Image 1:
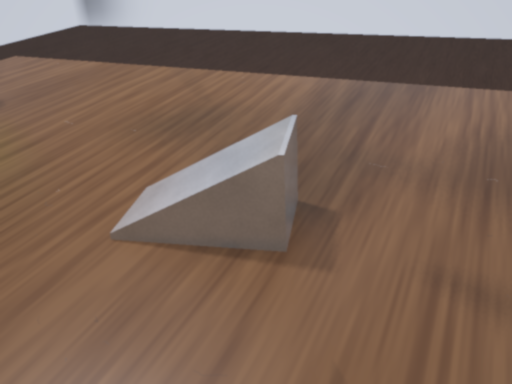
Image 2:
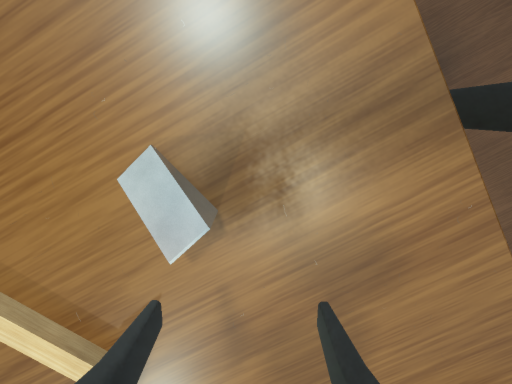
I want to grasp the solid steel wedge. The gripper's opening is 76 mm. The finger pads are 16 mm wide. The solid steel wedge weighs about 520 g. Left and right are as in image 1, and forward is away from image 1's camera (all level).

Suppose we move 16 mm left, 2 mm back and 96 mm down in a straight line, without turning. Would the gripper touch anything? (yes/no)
yes
